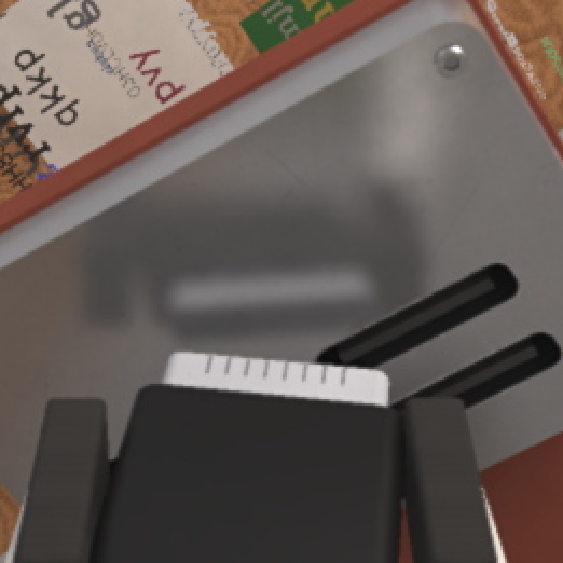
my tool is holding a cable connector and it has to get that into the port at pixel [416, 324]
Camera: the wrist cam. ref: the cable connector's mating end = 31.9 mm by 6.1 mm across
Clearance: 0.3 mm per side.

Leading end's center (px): (277, 375)
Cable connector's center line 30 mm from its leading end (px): (247, 543)
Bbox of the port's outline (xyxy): [318, 264, 516, 383]
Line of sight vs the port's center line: 34 deg
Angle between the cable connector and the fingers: 10 deg
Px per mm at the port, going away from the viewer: 5.7
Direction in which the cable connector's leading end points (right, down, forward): [0.14, -0.48, 0.87]
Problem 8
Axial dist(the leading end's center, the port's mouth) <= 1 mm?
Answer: No
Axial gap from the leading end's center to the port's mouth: 7 mm
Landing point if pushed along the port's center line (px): (276, 346)
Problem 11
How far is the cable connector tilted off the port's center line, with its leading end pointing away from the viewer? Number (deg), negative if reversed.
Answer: -6
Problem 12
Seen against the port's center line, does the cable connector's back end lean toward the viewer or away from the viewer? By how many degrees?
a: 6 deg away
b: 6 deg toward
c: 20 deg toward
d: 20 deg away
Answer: a
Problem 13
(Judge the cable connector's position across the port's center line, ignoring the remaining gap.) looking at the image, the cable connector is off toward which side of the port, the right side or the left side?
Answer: the left side
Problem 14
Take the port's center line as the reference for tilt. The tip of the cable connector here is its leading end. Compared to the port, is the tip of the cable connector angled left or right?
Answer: Right.
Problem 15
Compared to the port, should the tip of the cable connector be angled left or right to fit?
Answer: Left.
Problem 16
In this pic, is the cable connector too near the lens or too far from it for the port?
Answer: Too far
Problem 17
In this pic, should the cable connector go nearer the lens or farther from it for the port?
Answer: Nearer
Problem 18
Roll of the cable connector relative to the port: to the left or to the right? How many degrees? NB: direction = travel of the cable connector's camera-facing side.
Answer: Right, 32 deg
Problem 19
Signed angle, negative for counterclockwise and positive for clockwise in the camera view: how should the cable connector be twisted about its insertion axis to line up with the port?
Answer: -32°
